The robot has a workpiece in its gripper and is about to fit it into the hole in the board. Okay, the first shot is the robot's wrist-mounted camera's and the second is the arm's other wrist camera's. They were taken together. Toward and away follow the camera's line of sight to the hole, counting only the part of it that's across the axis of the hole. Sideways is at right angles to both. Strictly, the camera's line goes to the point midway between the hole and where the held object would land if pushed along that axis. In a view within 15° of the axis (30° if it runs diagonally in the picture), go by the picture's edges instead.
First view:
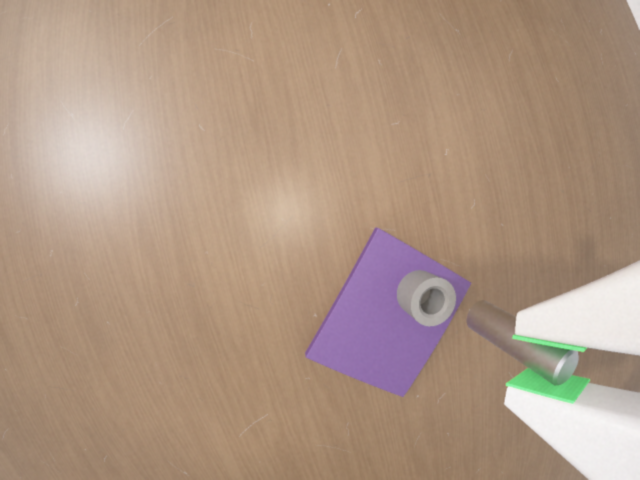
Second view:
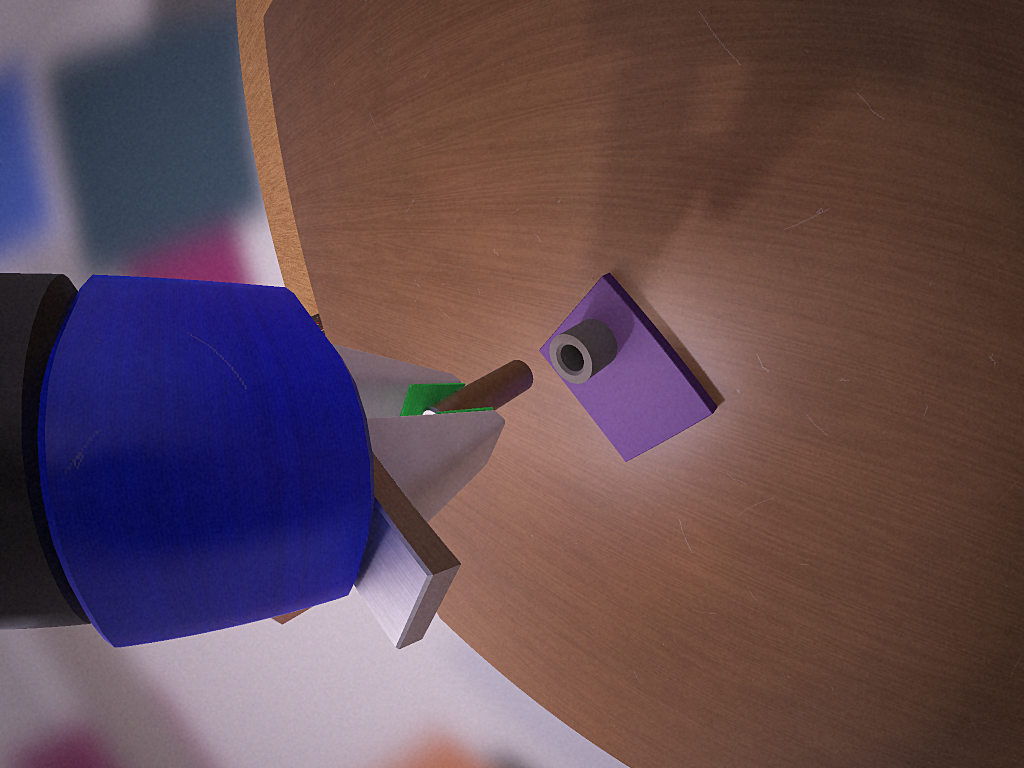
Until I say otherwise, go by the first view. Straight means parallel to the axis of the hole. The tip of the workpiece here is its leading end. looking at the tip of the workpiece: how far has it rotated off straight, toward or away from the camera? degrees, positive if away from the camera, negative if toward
-10°

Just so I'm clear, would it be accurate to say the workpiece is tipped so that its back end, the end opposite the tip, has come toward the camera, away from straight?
No

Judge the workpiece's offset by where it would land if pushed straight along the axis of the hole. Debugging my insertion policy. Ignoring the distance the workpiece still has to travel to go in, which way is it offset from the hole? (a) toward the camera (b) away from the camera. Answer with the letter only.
b

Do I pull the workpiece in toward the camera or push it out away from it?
Pull it in toward the camera, 3.0 mm.

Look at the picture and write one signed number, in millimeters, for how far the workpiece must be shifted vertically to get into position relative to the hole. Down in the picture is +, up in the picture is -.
+4.1 mm
